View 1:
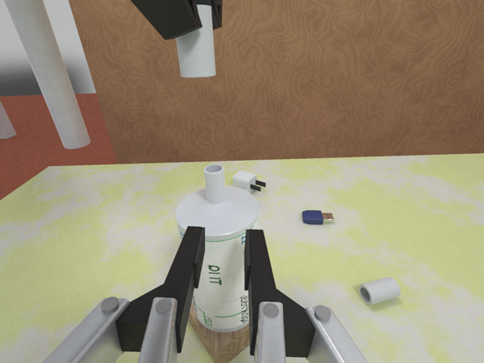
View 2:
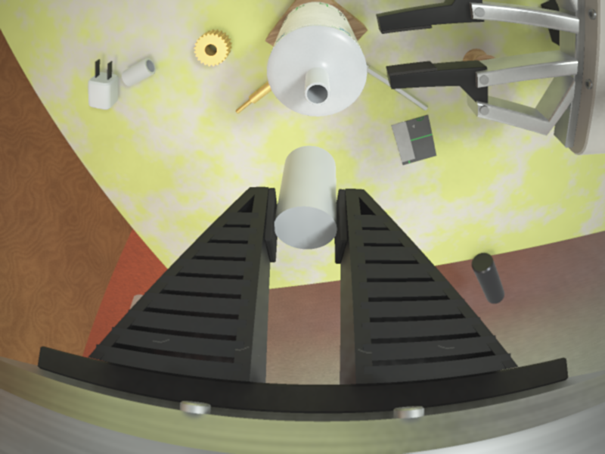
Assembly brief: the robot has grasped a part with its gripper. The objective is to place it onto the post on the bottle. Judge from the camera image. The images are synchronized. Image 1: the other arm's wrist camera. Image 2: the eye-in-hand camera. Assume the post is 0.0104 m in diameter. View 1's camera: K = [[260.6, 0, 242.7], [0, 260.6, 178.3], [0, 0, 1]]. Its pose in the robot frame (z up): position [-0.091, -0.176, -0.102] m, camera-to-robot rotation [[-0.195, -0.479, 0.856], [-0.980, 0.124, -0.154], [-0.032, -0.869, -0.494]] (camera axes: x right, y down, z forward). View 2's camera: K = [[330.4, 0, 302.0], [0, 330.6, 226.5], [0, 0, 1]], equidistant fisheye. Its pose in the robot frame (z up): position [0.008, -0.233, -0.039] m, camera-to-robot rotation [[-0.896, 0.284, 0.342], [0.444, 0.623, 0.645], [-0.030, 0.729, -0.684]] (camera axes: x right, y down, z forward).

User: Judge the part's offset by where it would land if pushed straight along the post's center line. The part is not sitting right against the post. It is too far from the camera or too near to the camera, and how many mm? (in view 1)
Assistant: Too far from the camera, by 3.8 mm.
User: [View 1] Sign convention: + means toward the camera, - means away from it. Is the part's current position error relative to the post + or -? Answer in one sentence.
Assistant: The error is -.
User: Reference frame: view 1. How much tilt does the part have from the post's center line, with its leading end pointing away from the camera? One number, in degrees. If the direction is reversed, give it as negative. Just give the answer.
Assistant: -1.6
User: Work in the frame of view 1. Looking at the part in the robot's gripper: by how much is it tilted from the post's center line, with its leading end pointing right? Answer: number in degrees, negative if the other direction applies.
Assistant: -0.7
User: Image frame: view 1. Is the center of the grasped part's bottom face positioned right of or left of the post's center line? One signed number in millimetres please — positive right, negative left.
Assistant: -2.6
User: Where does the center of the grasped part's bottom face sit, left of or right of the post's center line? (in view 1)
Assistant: left
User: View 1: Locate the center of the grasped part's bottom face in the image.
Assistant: [198, 75]
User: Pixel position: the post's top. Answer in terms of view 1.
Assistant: [213, 168]
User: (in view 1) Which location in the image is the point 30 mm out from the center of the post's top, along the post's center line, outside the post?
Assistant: [208, 110]
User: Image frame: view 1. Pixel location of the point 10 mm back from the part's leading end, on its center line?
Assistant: [196, 50]
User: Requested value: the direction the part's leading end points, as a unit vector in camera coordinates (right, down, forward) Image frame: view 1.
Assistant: [0.02, 0.88, 0.47]
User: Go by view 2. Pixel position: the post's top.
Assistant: [317, 94]
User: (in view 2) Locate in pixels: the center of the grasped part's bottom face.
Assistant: [310, 166]
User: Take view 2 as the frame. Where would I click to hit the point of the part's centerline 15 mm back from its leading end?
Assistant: [307, 200]
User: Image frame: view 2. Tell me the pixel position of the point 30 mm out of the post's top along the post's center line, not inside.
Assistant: [318, 130]
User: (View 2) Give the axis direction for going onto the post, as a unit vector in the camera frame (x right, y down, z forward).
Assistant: [0.03, -0.73, 0.68]
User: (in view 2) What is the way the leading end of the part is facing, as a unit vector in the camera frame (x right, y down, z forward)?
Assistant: [0.06, -0.73, 0.68]
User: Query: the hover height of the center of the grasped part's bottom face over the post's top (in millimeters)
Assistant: 44.7
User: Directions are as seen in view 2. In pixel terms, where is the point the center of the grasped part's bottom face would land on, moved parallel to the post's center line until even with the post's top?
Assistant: [311, 102]
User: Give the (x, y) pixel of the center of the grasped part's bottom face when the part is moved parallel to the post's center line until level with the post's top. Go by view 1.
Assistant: [208, 165]
